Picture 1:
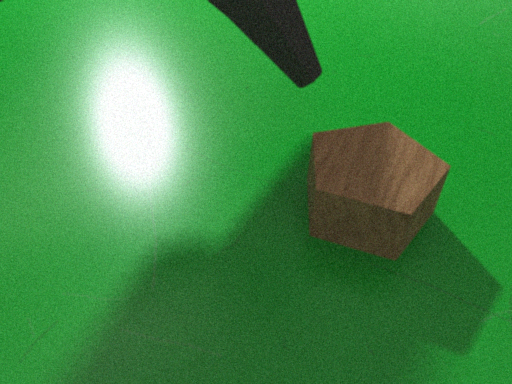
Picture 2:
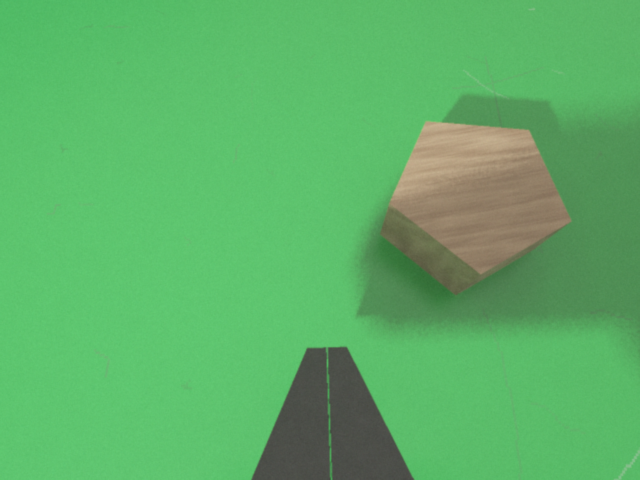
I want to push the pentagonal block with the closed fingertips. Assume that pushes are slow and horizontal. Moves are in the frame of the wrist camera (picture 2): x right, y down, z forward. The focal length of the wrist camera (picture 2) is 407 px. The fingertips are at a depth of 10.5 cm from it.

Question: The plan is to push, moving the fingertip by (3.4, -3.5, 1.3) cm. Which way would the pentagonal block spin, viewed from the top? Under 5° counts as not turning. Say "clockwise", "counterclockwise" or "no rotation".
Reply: no rotation

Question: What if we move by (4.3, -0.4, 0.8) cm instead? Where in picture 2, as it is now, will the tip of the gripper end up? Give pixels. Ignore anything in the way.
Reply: (481, 334)
